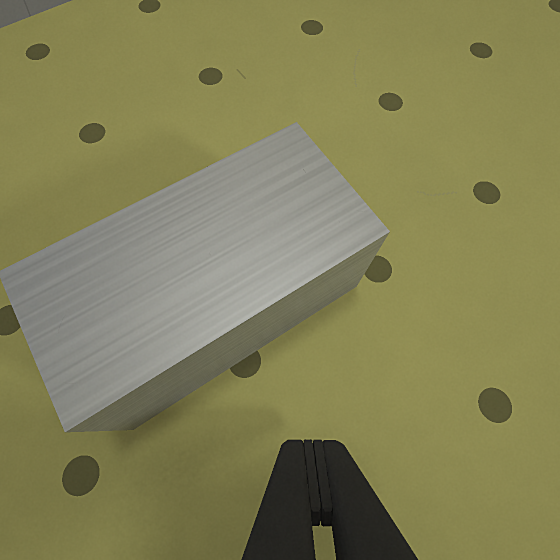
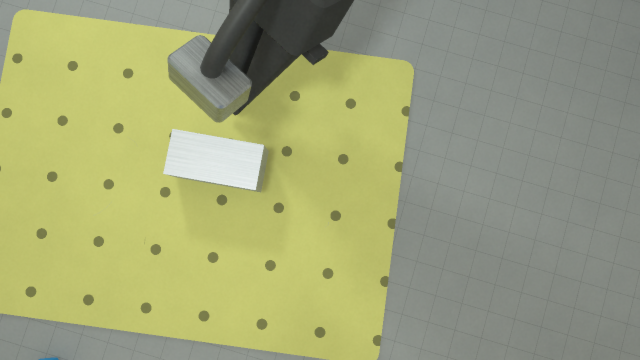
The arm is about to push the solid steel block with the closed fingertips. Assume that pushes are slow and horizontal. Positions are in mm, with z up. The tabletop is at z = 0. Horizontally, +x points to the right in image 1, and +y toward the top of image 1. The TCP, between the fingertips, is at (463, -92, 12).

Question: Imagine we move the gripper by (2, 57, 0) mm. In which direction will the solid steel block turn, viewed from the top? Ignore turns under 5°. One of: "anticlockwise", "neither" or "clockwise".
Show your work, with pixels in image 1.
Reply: The push goes from (312, 446) to (312, 241).
In image 1, it goes mostly up.
The center of mass is at (212, 280). Projected to the push's height, it's at (215, 288).
The push's line passes right of the center of mass.
Pushing up, right of the center of mass, turns it counterclockwise.
Answer: anticlockwise

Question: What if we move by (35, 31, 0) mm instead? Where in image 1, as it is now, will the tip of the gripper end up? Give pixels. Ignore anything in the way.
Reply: (432, 323)
